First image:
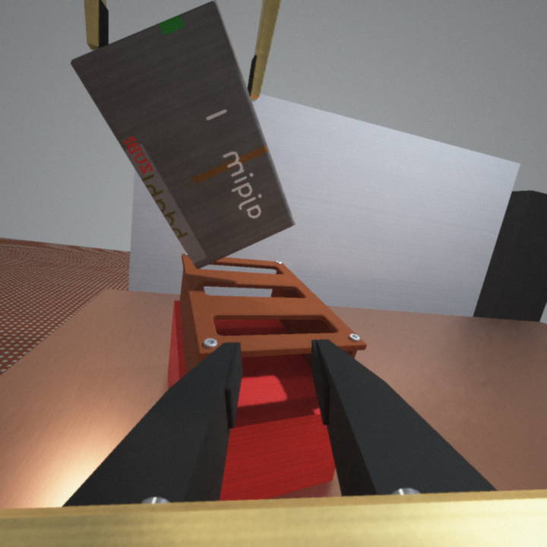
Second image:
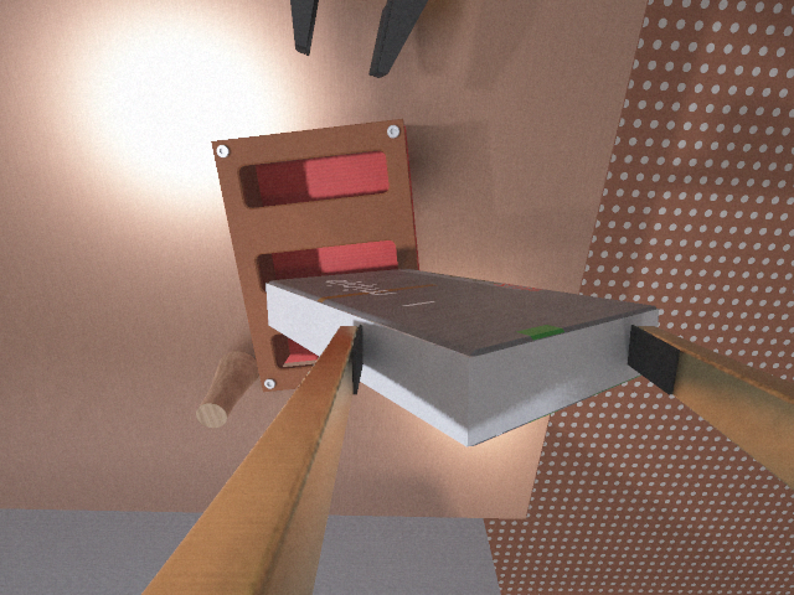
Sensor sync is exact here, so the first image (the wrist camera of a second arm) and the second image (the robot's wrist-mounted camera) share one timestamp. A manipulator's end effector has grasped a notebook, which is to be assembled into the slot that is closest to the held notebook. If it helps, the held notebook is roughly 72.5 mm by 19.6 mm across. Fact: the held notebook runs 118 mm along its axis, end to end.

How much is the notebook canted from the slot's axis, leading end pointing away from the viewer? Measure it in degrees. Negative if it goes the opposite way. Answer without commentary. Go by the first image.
+13
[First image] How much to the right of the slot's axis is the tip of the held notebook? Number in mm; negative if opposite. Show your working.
Leading end at [244, 242], slot at [256, 289]
Gap along the axis ≈ 31.6 mm
Pushed straight in, it lands at [236, 284]
Its miss has a component of 19.9 px to the left
Scale that way ≈ 1.39 px/mm
Offset = 19.9 / 1.39 = 14.3 mm
Answer: -14.3
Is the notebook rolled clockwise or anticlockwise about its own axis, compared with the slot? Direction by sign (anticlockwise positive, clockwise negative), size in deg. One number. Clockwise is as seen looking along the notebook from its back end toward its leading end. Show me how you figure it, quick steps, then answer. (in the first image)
Across its leading end, its midline runs from [196, 264] to [291, 221]
Matched to the slot, that would run from [197, 266] to [289, 219]
So it's rolled about 7° clockwise
Answer: -7
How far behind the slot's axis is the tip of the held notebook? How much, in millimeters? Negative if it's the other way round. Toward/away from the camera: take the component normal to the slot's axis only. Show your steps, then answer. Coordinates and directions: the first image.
The first image: leading end at [244, 242], slot at [256, 289]
The second image: leading end at [346, 294], slot at [327, 267]
Let g be the gap along the axis, d the offset away from the first image's camera, and s the offset to the right in the first image
s ≈ -14.4 mm
In the first image it looks 30.3 mm out along the axis: 0.92 g + 0.4 d + 0.02 s = 30.3
In the second image it looks 4.4 mm out along the axis: 0.24 g + 0.85 d + 0.46 s = 4.4
Solving: g = 31.5 mm, d = 4.1 mm
Answer: +4.1
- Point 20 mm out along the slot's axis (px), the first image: [261, 263]
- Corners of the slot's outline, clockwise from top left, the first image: [202, 281], [295, 285], [307, 297], [206, 294]
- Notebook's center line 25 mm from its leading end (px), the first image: [228, 209]
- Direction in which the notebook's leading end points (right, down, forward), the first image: [0.35, 0.79, 0.50]
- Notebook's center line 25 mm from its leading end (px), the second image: [374, 303]
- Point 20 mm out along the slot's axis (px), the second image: [321, 274]
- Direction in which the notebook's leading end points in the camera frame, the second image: [-0.57, -0.14, 0.81]
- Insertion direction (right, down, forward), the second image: [0.00, -0.25, 0.97]
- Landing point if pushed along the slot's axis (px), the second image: [352, 280]
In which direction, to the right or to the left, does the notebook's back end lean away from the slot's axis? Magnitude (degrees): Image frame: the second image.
34° right
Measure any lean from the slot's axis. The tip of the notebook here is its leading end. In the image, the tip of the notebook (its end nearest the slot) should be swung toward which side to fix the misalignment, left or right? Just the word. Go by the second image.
right
